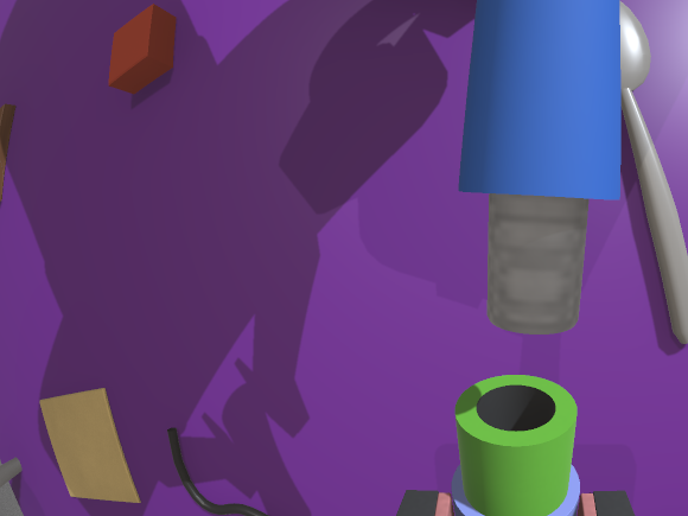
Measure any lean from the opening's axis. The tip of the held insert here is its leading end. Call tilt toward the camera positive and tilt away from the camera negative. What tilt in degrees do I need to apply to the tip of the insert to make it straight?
-4°

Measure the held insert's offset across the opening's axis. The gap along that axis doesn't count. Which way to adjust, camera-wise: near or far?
Far.

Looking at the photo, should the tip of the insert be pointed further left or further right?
It should be pointed further right.

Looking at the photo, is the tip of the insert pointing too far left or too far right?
It's pointing too far left.

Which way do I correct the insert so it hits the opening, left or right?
left
